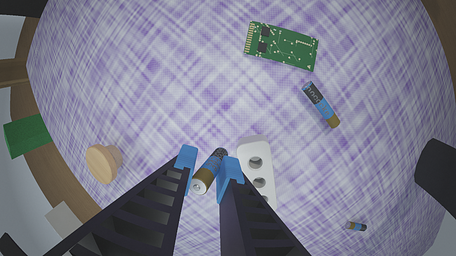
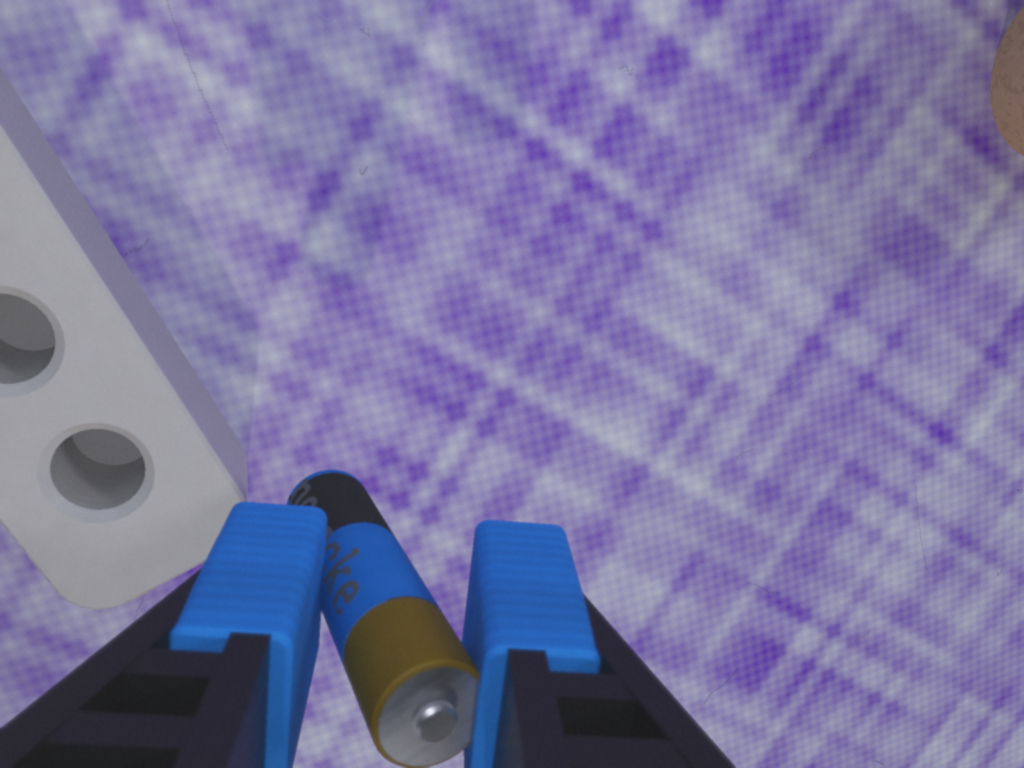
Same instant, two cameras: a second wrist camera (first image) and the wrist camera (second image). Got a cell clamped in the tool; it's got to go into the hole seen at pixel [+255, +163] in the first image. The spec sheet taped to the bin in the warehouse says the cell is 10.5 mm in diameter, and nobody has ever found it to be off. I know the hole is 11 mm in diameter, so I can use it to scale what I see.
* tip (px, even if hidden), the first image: [221, 153]
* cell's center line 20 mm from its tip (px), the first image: [212, 166]
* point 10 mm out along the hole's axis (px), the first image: [256, 169]
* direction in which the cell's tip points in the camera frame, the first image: [0.23, -0.23, 0.94]
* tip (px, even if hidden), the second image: [326, 507]
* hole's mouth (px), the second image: [96, 473]
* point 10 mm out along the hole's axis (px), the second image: [83, 508]
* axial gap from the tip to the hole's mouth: 7 mm
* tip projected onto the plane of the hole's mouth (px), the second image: [322, 484]
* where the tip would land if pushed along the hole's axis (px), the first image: [222, 150]

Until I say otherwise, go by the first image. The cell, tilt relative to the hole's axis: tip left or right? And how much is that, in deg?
7 degrees right

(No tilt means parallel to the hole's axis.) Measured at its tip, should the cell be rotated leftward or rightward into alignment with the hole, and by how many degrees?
Leftward, 7°

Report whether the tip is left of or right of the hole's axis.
left

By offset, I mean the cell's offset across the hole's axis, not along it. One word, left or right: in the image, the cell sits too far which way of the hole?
left

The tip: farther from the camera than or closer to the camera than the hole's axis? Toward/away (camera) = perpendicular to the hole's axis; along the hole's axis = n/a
closer

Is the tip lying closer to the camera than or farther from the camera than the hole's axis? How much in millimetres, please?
8 mm closer

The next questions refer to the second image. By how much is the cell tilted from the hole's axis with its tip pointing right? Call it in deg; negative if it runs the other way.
-7

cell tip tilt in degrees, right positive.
-7
